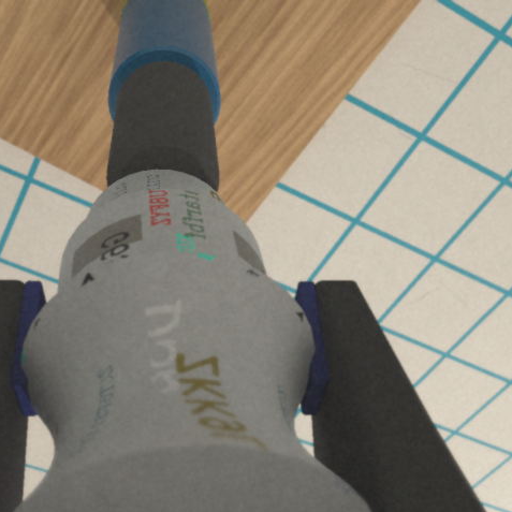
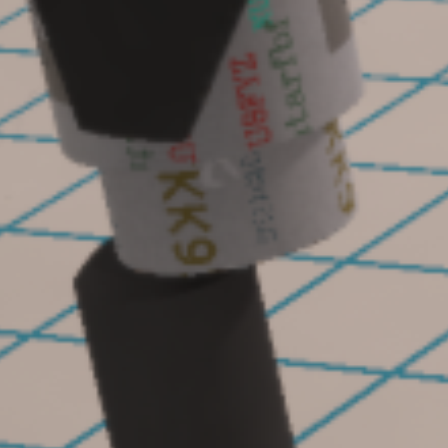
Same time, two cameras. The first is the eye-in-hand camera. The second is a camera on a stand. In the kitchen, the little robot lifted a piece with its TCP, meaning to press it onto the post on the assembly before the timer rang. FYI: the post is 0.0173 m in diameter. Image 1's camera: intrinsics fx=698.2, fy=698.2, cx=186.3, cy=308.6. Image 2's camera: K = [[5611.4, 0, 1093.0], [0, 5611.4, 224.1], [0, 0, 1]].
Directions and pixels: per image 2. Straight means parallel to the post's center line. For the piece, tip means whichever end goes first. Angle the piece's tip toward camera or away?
away
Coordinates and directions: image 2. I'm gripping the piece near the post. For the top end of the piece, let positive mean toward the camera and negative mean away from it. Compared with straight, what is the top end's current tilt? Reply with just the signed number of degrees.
-3
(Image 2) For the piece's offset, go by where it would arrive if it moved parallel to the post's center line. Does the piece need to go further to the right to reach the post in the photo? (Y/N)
N
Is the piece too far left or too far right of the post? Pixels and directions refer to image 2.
right
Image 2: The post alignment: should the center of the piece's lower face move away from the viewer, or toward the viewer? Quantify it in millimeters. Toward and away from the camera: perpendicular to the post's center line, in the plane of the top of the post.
away, 3 mm
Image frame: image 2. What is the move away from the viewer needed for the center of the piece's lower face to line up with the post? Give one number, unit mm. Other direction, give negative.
+3
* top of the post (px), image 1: (163, 186)
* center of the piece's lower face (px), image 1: (158, 235)
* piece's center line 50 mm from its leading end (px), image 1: (180, 500)
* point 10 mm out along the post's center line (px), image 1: (162, 221)
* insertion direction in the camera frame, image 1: [-0.02, -0.63, 0.78]
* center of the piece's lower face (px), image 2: (238, 231)
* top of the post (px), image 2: (158, 246)
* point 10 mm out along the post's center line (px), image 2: (136, 150)
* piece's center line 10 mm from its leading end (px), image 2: (217, 133)
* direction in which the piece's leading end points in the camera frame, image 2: [0.16, 0.94, 0.32]
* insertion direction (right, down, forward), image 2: [0.14, 0.92, 0.37]
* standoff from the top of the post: 1 mm
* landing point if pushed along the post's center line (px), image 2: (240, 239)
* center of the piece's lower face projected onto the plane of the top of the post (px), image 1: (158, 232)
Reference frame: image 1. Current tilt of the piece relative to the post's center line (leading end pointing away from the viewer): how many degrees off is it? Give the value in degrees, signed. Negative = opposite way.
+1
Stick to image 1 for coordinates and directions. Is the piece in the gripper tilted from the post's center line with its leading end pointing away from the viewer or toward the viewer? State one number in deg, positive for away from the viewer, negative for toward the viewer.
+1
